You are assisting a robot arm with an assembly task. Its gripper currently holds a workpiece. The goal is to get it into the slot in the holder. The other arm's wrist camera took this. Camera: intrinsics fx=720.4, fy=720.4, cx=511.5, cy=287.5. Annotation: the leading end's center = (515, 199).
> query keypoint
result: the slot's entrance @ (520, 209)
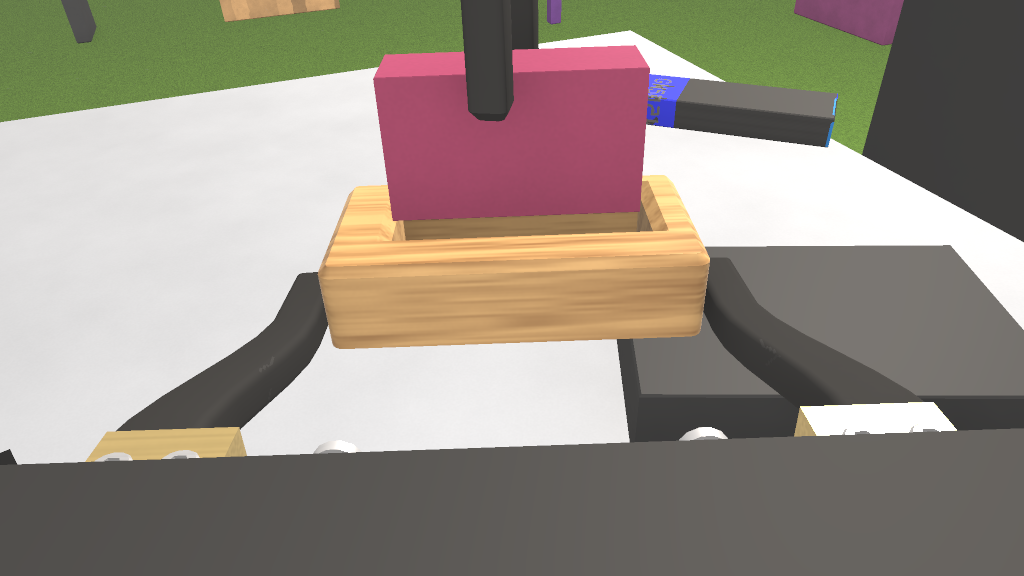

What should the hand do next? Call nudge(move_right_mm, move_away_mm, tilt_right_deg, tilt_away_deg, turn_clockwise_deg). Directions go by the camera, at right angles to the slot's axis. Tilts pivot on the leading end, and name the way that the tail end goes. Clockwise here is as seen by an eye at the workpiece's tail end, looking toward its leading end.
nudge(1.0, -1.0, 0, 0, 0)

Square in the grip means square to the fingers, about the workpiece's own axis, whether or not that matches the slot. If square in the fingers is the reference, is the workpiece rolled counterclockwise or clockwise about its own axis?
Counterclockwise
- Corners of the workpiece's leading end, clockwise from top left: (401, 188), (628, 179), (639, 212), (392, 221)
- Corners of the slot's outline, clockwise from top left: (399, 194), (639, 185), (655, 225), (389, 235)
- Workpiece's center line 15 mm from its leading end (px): (512, 122)
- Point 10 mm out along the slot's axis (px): (519, 158)
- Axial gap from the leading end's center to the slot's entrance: 1.5 mm
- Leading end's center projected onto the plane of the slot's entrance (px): (515, 206)
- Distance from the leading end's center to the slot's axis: 1.4 mm
